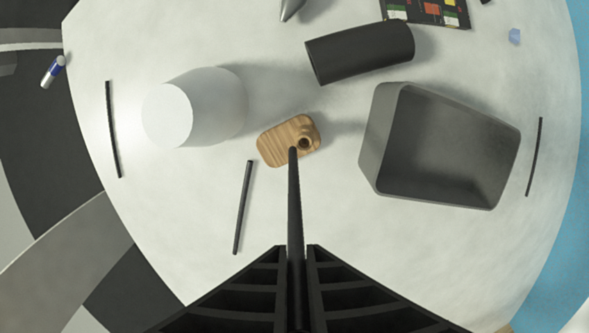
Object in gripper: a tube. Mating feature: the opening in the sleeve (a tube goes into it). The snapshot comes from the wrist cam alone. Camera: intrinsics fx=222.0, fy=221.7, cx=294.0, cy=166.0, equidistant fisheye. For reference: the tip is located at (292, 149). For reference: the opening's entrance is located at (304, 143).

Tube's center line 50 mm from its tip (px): (293, 184)
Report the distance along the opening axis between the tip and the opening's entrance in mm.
Can't tell exactly when looking along the axis: probably 0 to 6 mm. A side view would settle it.
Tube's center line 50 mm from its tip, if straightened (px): (287, 176)
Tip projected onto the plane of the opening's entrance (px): (292, 149)
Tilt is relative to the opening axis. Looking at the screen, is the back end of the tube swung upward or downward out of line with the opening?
downward
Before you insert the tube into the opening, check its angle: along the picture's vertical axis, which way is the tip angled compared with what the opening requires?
Up
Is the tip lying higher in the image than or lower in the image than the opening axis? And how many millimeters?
Lower, 5 mm
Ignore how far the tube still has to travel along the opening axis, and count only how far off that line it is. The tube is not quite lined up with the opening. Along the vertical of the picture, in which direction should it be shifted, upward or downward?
Upward
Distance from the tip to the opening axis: 9 mm
